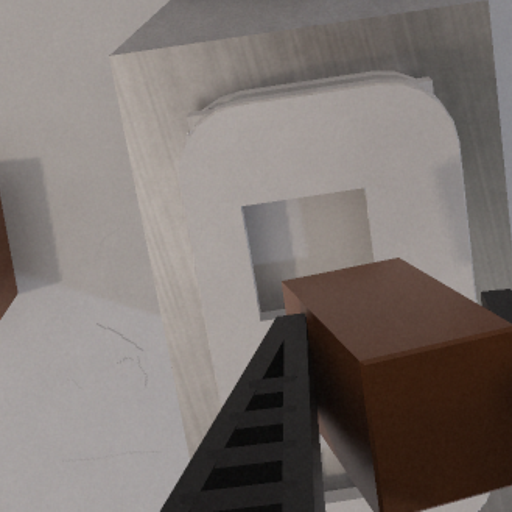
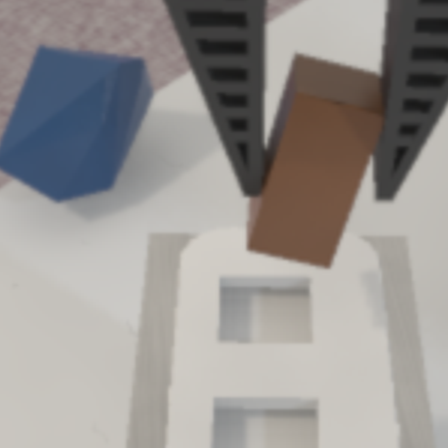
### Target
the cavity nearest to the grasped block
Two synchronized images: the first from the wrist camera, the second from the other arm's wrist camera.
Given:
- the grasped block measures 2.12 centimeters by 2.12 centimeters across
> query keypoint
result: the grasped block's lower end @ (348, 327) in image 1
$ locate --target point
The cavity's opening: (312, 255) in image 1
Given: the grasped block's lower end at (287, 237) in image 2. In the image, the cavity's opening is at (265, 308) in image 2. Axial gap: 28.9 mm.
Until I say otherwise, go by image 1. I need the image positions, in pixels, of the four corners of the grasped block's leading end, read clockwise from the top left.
(283, 282), (395, 260), (409, 370), (299, 396)

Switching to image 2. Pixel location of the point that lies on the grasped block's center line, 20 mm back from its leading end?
(309, 171)

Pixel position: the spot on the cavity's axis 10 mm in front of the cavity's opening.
(266, 282)

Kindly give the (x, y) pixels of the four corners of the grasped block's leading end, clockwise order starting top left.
(249, 206), (324, 223), (327, 269), (247, 251)

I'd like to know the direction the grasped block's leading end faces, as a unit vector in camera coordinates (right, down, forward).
[-0.27, 0.80, 0.54]

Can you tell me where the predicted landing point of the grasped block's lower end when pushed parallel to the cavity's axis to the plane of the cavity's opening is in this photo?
(284, 316)

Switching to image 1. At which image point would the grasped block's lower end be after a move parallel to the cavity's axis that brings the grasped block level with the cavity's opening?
(337, 264)

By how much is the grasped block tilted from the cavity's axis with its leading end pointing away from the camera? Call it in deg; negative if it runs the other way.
+8.0

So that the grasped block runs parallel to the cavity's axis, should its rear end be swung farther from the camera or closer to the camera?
farther

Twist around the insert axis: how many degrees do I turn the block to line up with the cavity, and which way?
1.8°, counterclockwise

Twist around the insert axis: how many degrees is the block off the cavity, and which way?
1.8°, clockwise

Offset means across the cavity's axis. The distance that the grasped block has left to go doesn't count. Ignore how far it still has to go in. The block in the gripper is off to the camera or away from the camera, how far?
Away from the camera, 2.7 mm.

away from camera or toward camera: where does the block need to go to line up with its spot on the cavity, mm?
toward camera, 2.7 mm

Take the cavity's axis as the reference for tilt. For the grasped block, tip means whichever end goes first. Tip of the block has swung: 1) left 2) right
1

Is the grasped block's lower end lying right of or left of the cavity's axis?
right

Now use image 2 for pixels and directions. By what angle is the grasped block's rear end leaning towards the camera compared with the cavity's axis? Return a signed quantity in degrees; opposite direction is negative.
-8.2

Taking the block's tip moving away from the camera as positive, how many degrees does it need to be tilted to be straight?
8.2°
